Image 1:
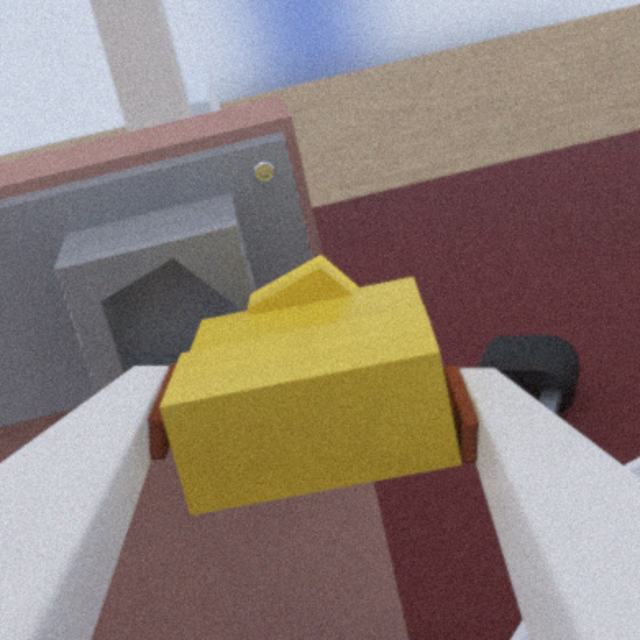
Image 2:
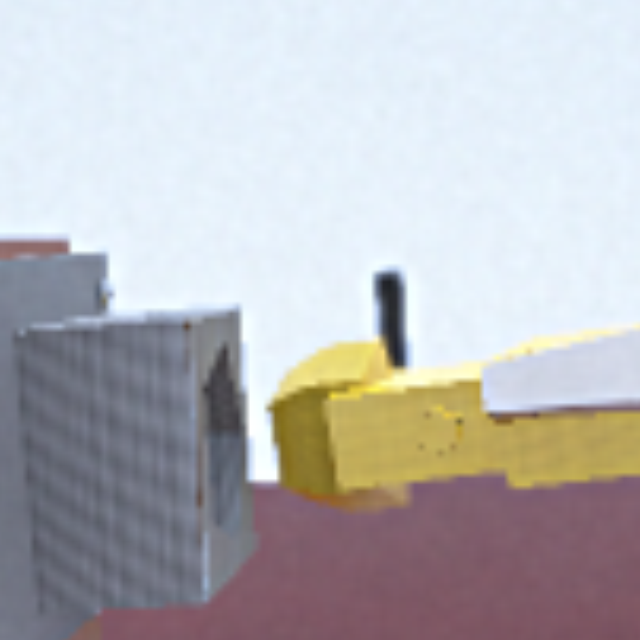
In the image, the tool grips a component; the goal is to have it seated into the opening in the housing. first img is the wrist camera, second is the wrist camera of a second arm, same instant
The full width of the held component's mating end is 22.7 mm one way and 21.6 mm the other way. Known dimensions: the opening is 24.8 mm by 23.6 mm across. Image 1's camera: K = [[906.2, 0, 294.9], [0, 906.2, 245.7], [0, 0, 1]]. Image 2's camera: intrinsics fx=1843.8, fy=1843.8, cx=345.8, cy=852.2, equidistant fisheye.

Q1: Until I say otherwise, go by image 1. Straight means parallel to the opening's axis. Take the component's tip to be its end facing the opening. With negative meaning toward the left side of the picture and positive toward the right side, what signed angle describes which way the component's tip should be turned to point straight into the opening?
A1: -8°

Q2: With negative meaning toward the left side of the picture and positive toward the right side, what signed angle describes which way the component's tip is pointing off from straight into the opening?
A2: +8°

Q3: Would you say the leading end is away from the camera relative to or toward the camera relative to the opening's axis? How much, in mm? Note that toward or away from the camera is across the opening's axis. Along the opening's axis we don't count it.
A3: toward, 0.3 mm

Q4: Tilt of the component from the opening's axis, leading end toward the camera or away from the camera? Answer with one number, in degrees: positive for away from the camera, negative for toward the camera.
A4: 5

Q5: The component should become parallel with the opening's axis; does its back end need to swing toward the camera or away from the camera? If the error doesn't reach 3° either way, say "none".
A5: away
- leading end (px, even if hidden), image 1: (314, 309)
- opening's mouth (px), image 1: (169, 325)
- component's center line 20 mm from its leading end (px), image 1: (313, 350)
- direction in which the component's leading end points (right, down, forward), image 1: [0.03, -0.26, 0.97]
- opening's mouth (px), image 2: (225, 445)
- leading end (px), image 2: (288, 438)
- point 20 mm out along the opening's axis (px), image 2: (394, 437)
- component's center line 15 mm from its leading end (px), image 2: (399, 423)
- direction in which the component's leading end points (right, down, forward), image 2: [-0.96, 0.07, 0.28]
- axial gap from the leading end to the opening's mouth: 3.5 mm
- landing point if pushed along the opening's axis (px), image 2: (262, 439)
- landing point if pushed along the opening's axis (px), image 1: (311, 301)

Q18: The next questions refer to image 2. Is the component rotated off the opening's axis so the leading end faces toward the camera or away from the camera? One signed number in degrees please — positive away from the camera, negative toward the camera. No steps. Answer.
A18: 8

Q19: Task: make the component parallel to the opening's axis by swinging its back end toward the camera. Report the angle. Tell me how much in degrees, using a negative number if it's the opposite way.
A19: -8

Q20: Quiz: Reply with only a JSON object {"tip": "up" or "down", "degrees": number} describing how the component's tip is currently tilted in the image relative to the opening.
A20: {"tip": "down", "degrees": 5}

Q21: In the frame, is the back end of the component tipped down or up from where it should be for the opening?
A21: up

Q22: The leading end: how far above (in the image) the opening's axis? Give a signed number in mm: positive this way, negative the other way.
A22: 0.5
